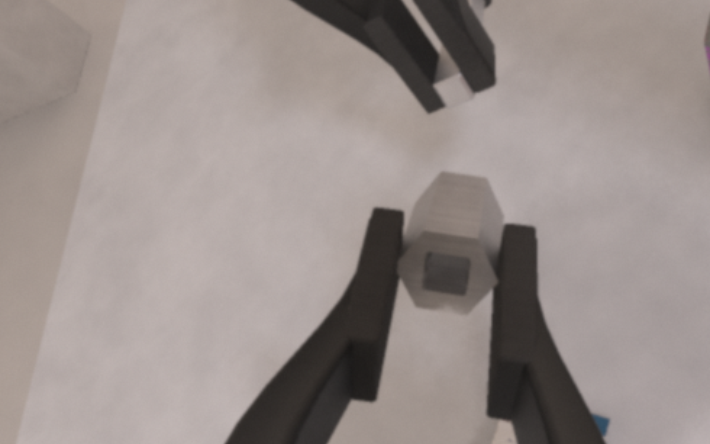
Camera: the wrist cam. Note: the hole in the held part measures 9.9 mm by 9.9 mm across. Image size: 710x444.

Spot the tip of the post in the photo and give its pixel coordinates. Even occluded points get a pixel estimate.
(453, 93)
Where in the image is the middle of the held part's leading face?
(459, 208)
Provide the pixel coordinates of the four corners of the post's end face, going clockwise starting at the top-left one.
(435, 88), (459, 77), (471, 98), (448, 108)
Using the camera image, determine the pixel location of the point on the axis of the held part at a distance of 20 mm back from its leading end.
(451, 248)
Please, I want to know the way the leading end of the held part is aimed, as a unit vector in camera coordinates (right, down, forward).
[0.13, -0.45, 0.89]
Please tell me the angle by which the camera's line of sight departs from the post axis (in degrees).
33
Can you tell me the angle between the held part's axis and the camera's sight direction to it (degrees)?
28
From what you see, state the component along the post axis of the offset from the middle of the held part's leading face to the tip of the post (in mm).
43.3
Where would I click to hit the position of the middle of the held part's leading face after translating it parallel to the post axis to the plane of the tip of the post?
(470, 113)
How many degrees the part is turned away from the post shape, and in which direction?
34° clockwise
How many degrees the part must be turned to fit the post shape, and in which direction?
34° counterclockwise
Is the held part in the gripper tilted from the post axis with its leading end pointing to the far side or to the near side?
far side
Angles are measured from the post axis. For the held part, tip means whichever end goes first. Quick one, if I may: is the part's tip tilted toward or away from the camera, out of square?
Away
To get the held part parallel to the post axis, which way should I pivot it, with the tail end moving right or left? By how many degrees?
3 degrees right
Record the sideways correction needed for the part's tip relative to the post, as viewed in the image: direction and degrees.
Left, 3°
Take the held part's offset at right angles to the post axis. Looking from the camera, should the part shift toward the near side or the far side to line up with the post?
Near side
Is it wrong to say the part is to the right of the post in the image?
No
